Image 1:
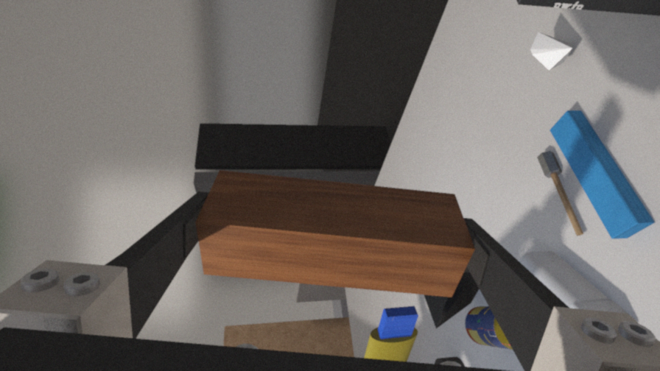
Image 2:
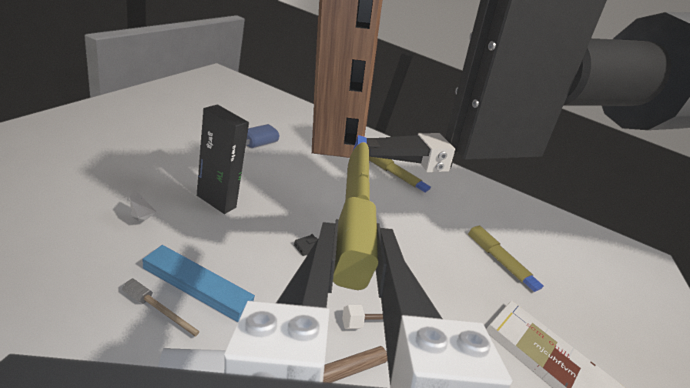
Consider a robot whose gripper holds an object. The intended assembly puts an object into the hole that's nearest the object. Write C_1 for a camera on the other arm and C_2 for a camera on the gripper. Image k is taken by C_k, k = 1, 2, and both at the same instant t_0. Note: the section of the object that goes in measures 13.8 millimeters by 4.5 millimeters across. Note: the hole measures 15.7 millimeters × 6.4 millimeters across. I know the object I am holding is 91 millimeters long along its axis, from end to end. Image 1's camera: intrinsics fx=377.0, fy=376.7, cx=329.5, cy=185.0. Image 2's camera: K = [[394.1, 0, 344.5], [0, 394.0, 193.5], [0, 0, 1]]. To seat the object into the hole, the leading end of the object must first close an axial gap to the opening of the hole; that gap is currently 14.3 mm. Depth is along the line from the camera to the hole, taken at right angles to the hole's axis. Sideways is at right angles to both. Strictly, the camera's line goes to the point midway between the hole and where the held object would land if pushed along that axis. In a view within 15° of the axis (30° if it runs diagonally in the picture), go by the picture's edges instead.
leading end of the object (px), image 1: [401, 311]
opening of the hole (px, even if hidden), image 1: [403, 279]
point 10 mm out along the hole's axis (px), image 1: [397, 294]
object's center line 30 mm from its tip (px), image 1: [388, 352]
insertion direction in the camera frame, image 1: [0.10, -0.79, -0.61]
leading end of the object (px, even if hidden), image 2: [358, 147]
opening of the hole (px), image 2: [351, 131]
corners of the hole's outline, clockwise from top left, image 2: [346, 117], [358, 119], [355, 145], [344, 143]
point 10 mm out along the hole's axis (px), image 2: [349, 139]
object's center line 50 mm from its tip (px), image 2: [356, 201]
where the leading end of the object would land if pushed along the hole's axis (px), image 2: [359, 135]
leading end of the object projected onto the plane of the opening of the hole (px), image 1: [409, 289]
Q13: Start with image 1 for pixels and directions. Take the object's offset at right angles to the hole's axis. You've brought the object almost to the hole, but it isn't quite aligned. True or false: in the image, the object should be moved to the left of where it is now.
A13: True
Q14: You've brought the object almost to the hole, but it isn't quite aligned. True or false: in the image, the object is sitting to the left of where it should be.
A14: False
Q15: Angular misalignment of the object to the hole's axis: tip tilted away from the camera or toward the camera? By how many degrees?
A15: away, 1.7°
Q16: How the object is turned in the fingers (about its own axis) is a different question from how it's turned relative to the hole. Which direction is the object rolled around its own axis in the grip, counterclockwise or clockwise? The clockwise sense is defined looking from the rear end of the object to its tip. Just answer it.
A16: clockwise
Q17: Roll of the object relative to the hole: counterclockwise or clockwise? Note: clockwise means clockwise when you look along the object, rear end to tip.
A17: clockwise
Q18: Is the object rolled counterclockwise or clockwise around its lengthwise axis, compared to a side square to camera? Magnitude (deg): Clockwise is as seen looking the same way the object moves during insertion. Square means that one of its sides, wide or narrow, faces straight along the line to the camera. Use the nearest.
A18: clockwise, 32.3°
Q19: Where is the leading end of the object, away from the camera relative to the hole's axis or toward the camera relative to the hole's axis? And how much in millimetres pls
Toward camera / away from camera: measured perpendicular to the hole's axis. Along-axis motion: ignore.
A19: toward, 3.9 mm
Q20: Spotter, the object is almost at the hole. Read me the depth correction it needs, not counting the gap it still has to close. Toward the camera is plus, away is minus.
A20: -3.9 mm
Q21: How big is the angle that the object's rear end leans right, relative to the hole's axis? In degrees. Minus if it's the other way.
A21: 1.4
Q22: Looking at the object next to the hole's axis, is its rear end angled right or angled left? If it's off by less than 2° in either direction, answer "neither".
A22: neither
